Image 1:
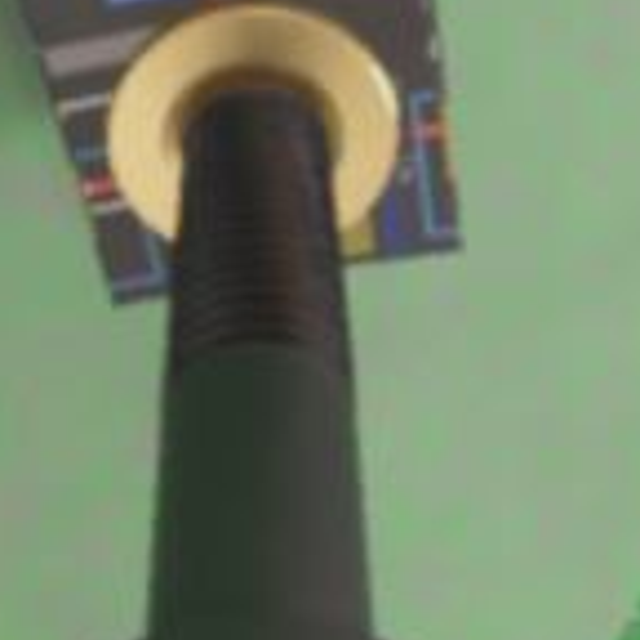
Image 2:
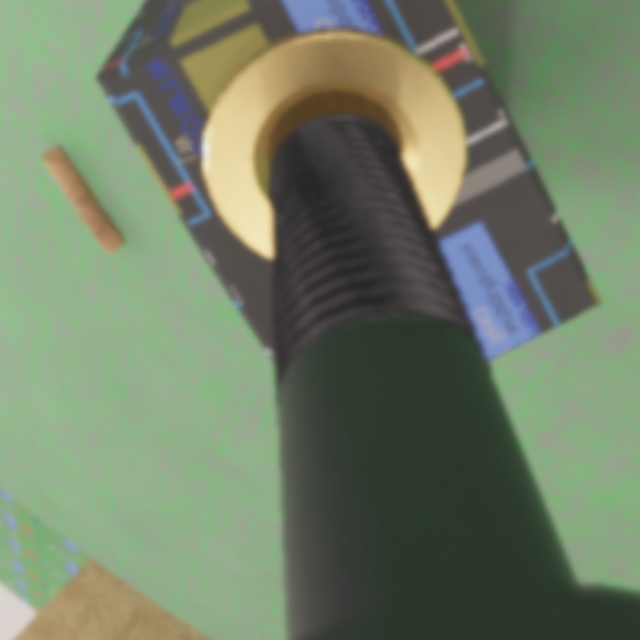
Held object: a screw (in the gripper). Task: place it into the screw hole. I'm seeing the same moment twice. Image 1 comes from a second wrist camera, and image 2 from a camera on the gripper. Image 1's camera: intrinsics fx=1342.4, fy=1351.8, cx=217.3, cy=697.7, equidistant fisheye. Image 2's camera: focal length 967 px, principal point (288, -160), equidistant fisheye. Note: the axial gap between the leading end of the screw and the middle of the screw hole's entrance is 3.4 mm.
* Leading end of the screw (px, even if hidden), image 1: (256, 148)
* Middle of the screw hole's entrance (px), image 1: (252, 141)
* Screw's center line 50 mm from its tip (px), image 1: (258, 384)
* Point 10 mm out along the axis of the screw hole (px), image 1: (255, 178)
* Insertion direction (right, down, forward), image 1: [-0.02, -0.78, 0.63]
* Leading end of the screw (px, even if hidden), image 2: (337, 174)
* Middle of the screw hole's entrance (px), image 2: (336, 160)
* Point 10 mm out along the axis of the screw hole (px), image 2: (339, 187)
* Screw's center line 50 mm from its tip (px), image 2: (378, 366)
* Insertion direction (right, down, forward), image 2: [0.00, -0.06, 1.00]
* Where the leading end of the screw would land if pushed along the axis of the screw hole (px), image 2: (336, 165)
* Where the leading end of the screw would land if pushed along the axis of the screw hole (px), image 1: (255, 136)
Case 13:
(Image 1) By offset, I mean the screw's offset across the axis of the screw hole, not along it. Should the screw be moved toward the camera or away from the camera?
away from the camera
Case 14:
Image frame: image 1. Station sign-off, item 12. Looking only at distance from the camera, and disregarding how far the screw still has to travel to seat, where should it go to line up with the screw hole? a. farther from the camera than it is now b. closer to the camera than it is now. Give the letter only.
a
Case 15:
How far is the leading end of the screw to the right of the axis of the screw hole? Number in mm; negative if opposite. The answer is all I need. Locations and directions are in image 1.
0
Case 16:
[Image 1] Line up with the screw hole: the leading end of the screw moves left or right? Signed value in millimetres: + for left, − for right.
0
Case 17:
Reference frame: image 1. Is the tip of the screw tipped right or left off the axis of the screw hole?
Right
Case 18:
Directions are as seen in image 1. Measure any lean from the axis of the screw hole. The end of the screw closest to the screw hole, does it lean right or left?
It leans right.
